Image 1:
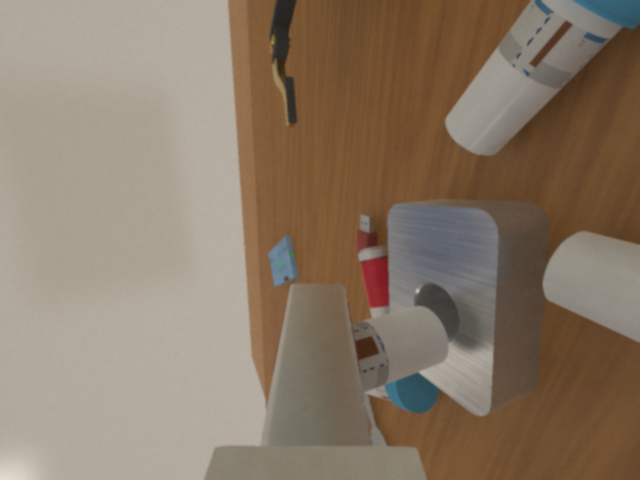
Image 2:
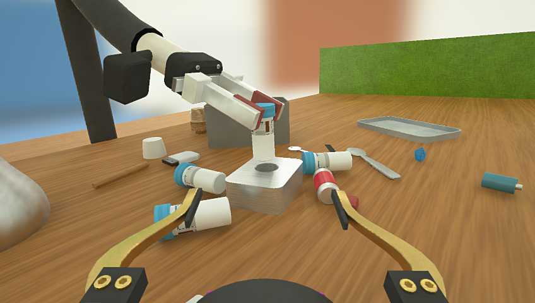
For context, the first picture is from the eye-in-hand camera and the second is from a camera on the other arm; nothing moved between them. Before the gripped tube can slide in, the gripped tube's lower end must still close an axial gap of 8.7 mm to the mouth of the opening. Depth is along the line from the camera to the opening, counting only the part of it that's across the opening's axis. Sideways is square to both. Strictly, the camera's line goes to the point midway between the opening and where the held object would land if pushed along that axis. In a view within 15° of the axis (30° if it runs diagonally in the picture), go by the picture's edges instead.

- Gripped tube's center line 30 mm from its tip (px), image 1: (368, 352)
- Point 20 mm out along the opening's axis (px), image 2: (265, 150)
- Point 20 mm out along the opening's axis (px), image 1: (398, 322)

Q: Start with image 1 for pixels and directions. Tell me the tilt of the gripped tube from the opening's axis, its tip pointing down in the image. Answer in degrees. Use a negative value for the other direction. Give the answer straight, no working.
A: 0
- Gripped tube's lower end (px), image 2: (264, 157)
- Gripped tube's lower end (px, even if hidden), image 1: (427, 334)
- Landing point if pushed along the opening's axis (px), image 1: (443, 329)
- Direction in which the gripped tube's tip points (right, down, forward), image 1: [0.91, -0.12, 0.40]
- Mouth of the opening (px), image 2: (266, 167)
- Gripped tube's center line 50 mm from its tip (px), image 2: (261, 114)
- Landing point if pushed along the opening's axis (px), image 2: (264, 165)
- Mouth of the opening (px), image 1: (434, 312)

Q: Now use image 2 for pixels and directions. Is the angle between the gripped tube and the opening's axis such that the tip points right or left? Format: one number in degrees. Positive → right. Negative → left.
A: +1
